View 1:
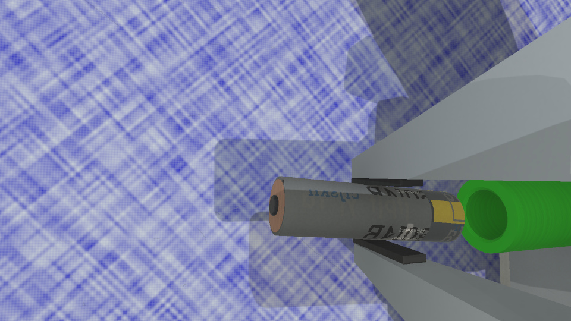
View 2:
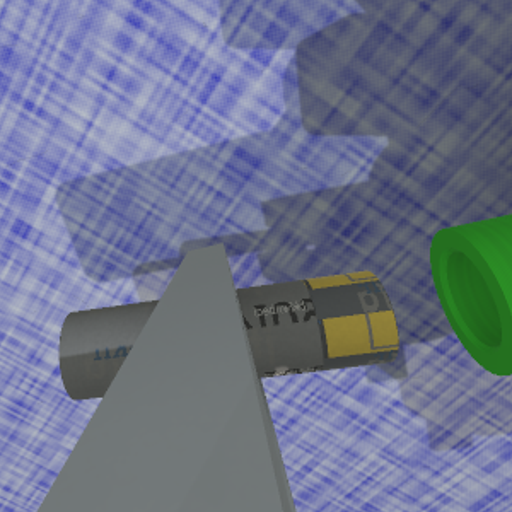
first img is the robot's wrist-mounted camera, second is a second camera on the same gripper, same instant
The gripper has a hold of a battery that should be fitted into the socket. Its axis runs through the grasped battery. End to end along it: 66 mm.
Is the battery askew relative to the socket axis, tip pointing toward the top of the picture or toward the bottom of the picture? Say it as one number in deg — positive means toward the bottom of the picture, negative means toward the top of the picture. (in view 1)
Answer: 6
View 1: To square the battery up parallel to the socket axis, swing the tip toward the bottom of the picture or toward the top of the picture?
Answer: Up
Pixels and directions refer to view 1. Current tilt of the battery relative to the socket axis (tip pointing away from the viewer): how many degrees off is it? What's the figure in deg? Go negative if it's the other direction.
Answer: 4
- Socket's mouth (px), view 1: (482, 214)
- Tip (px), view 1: (445, 216)
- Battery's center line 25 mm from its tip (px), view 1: (386, 212)
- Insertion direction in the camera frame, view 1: [0.97, -0.01, 0.24]
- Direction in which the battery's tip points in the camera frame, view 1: [0.95, 0.10, 0.29]
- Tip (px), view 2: (378, 315)
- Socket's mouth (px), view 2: (466, 298)
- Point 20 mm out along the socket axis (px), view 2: (362, 318)
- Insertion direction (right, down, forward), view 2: [0.95, -0.24, -0.17]
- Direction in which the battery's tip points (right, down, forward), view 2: [0.98, -0.16, -0.09]
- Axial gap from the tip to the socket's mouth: 16.7 mm
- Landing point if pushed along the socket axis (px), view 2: (466, 298)
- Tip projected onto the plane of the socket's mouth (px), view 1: (482, 214)
